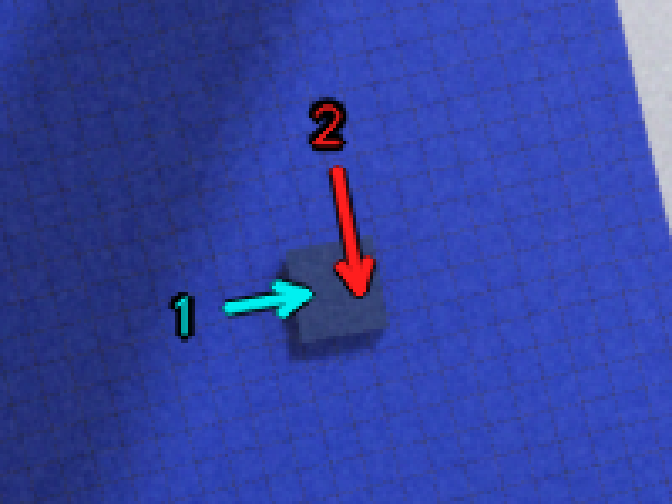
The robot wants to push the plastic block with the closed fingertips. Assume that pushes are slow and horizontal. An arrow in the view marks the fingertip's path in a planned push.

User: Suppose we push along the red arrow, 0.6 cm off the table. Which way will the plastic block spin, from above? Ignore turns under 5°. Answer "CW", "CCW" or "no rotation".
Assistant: CW
